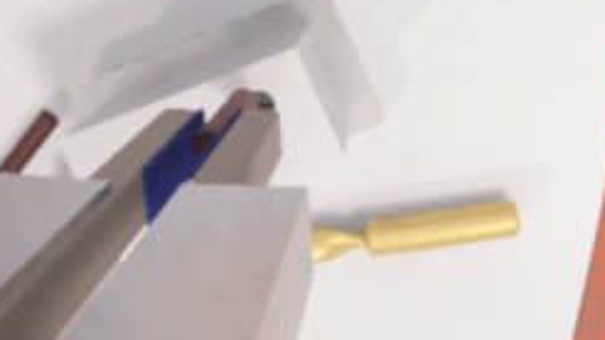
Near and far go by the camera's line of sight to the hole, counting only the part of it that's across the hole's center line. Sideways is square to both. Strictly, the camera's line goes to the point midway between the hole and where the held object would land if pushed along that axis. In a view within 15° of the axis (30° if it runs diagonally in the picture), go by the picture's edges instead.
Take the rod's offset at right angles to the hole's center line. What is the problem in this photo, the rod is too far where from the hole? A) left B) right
A
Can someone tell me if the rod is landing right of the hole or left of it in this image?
It's landing left of it.
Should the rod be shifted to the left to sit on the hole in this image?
No
